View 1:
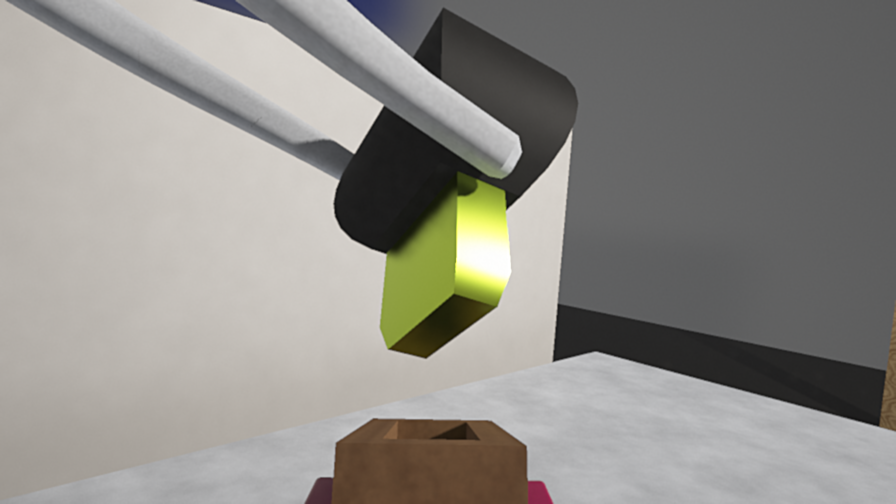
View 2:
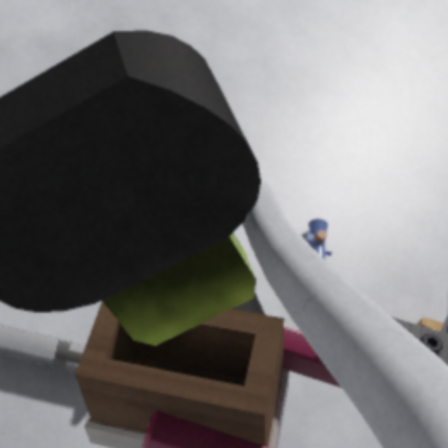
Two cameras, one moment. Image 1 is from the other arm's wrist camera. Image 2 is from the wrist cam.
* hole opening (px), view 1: (432, 428)
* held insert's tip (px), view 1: (438, 329)
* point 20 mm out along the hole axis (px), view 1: (434, 305)
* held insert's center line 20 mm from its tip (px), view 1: (440, 229)
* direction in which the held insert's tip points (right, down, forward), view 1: [-0.01, 0.81, -0.58]
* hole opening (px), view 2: (180, 346)
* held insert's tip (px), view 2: (199, 308)
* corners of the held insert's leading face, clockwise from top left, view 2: (148, 318), (243, 272), (253, 298), (155, 345)
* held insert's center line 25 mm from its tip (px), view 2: (143, 230)
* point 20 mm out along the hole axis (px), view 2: (172, 294)
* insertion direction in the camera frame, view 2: [0.15, 0.65, 0.74]
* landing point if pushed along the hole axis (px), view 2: (203, 348)
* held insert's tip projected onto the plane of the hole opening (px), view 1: (436, 432)
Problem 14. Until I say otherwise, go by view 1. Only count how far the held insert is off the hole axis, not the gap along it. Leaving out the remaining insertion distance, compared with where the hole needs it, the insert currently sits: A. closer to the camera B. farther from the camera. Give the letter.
A
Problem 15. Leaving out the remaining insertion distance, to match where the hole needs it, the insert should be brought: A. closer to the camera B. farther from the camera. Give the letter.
B
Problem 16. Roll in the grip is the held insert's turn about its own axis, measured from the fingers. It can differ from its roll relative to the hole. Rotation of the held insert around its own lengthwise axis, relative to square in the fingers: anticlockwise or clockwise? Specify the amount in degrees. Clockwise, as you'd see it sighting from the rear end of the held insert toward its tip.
8.6° anticlockwise
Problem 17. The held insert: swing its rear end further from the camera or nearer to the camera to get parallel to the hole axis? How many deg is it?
21.5° nearer
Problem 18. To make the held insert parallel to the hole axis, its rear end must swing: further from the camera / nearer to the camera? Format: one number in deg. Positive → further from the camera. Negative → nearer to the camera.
-21.5
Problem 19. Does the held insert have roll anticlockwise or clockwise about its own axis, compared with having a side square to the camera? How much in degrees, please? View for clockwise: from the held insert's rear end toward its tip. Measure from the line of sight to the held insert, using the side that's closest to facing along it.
29.0° anticlockwise
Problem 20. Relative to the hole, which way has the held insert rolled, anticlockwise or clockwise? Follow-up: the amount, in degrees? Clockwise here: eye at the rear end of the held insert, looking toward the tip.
28.5° anticlockwise
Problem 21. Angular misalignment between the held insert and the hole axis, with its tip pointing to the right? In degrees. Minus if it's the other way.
-0.1
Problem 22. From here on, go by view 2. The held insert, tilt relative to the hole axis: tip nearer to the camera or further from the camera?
nearer
